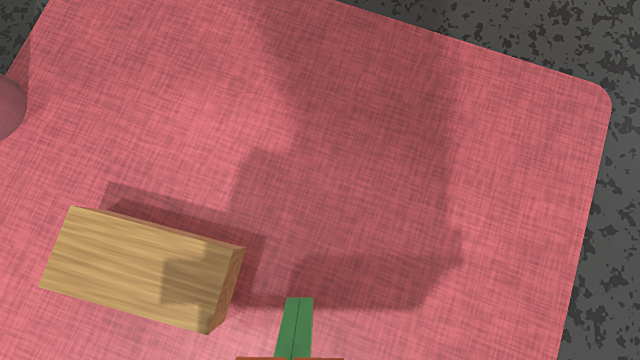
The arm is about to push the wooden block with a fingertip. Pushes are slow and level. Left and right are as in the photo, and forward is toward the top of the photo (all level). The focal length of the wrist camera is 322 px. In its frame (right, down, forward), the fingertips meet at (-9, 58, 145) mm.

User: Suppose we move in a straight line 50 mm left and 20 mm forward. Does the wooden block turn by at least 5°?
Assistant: Yes

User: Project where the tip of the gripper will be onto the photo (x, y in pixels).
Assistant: (192, 262)

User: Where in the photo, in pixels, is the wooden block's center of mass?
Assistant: (150, 265)

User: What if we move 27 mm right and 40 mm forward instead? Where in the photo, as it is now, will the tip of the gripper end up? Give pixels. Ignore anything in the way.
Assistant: (357, 218)

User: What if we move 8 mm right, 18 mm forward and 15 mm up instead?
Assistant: (318, 270)
